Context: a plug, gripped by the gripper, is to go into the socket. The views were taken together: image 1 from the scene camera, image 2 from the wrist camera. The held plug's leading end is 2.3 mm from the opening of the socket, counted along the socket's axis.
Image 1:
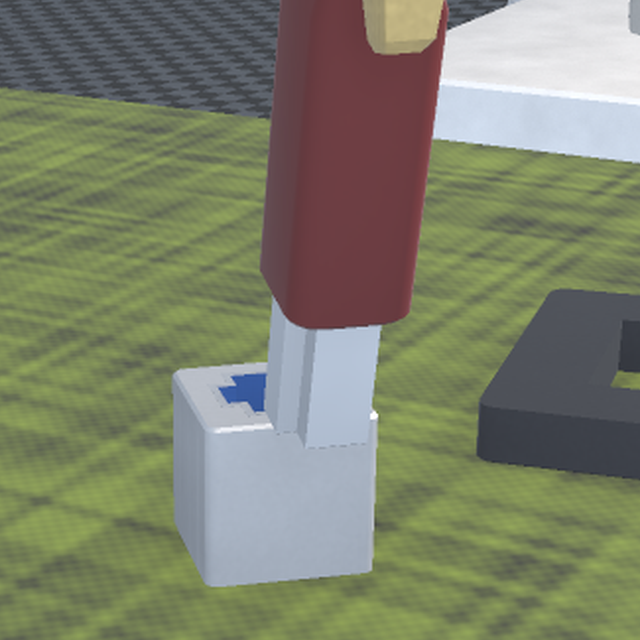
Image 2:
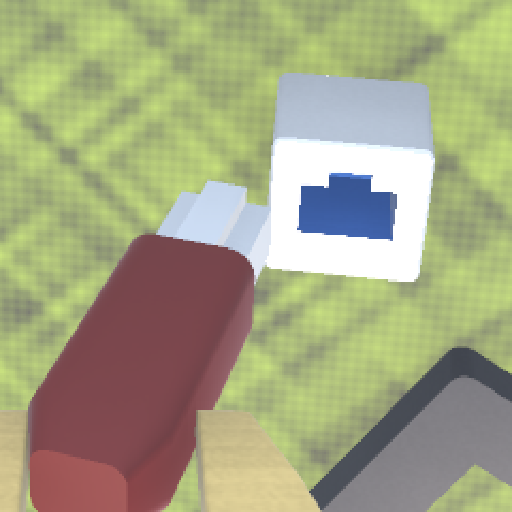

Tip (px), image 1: (320, 417)
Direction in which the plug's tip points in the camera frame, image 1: [0.00, 0.80, 0.60]
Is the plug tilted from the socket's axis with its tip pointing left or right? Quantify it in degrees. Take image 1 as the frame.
Left, 4 degrees
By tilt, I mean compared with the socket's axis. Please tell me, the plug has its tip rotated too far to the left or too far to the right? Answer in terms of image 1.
Too far to the left.
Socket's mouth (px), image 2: (346, 212)
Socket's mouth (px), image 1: (272, 391)
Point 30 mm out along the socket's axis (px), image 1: (275, 125)
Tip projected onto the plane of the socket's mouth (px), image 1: (319, 437)
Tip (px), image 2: (226, 220)
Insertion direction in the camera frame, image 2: [0.14, -0.43, 0.89]
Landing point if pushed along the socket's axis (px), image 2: (228, 211)
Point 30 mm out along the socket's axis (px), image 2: (345, 355)
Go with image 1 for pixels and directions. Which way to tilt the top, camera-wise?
Away from the camera.
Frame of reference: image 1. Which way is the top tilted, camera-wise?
Toward the camera.
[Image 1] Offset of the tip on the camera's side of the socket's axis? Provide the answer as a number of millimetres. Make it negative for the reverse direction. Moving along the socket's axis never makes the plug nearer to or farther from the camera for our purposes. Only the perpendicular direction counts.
14
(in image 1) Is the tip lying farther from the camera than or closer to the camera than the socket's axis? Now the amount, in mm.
Closer, 14 mm
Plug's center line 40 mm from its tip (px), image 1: (357, 57)
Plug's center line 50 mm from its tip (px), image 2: (86, 476)
